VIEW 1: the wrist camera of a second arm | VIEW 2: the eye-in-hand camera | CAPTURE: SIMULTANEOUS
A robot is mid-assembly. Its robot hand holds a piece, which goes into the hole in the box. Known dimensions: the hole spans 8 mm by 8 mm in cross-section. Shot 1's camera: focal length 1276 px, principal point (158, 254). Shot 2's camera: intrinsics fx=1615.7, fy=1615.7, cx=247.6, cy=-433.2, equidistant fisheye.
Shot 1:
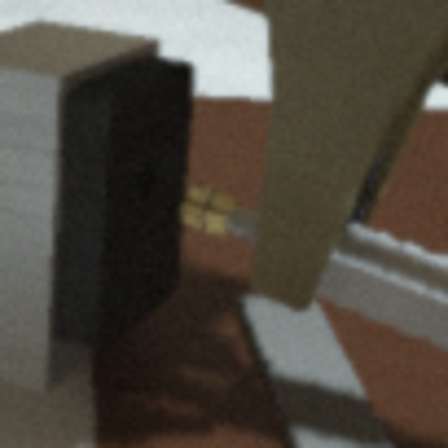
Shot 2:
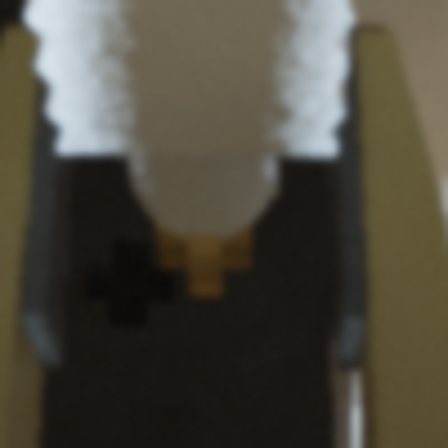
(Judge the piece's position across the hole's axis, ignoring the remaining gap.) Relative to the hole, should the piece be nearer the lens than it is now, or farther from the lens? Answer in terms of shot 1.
Farther

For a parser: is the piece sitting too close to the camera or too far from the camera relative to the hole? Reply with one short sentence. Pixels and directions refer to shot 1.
It is too close to the camera.

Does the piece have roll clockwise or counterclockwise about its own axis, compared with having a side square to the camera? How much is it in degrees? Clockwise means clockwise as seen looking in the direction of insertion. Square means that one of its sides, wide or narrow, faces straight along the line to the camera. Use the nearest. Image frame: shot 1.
Unclear from this view: probably between 13° counterclockwise and 64° counterclockwise. I'd look again from closer, or from another side.

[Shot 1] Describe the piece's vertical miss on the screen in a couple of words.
Too far down

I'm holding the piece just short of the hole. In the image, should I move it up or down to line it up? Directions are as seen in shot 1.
up

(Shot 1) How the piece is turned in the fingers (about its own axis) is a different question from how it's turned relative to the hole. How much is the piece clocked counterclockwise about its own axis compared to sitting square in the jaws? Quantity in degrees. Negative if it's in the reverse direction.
0

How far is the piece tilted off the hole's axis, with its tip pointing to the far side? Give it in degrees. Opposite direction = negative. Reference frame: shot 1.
-3

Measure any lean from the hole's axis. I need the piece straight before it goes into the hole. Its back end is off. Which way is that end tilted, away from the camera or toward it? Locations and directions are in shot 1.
Away from the camera.

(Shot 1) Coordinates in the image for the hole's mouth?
(146, 179)

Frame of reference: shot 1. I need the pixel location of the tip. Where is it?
(189, 201)

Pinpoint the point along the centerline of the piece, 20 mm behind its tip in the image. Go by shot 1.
(292, 242)

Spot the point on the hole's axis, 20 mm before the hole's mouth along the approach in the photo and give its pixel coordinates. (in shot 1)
(247, 199)

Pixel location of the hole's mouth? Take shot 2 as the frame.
(129, 283)

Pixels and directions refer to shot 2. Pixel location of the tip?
(206, 256)

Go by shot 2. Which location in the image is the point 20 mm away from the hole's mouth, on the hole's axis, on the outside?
(110, 231)

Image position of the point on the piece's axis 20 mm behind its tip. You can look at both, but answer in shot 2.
(200, 149)

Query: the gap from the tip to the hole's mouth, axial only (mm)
11.5 mm

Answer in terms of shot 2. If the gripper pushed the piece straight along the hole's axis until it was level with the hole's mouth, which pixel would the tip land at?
(211, 284)

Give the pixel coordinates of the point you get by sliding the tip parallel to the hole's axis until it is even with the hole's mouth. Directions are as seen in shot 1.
(130, 189)

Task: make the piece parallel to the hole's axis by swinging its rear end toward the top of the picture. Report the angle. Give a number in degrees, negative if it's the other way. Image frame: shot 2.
-10

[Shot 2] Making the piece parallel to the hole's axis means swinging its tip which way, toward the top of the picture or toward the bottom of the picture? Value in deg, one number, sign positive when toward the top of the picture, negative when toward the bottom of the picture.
10
